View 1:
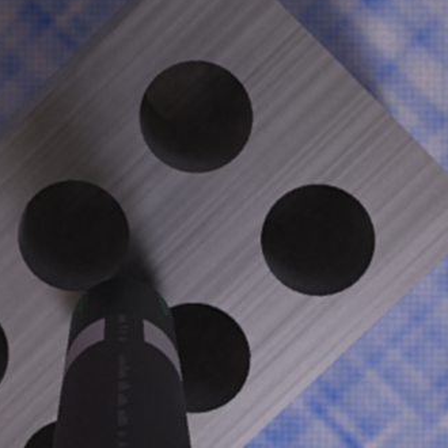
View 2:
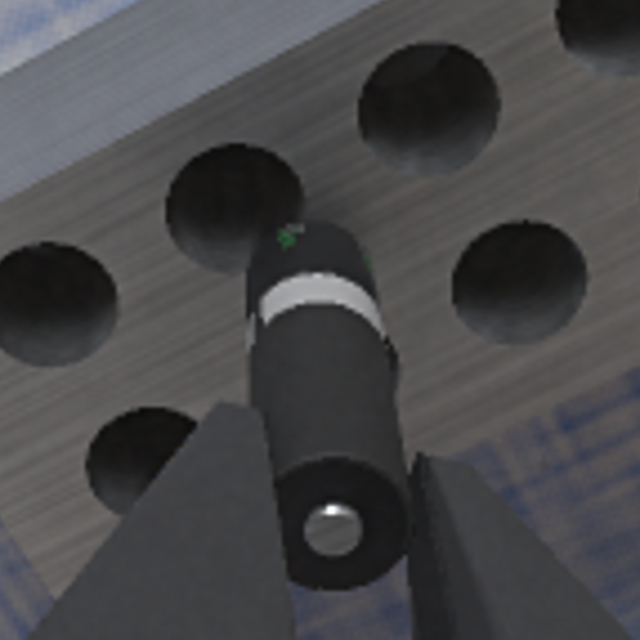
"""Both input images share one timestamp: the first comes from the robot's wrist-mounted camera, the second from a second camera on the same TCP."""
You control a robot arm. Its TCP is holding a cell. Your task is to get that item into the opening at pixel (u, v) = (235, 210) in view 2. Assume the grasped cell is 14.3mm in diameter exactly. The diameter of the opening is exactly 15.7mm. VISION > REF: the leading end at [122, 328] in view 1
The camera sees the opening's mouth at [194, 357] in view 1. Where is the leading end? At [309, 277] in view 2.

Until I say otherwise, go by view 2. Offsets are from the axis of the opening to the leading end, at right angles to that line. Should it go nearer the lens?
Yes
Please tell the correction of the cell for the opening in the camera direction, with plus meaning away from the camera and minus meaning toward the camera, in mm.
-9 mm
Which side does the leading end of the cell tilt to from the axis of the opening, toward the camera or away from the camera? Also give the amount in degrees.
Toward, 1°
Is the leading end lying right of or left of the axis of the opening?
Right
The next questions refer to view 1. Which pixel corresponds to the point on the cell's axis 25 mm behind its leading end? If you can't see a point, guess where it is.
[122, 418]
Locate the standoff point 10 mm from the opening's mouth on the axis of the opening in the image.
[197, 393]
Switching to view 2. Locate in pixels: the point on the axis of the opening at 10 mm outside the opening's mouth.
[241, 245]
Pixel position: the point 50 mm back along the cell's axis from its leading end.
[333, 526]
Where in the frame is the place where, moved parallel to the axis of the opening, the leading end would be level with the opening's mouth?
[308, 269]
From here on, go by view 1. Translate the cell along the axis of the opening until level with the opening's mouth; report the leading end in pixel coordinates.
[122, 322]
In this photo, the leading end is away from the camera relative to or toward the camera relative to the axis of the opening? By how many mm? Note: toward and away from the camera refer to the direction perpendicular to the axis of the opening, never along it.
Toward, 5 mm
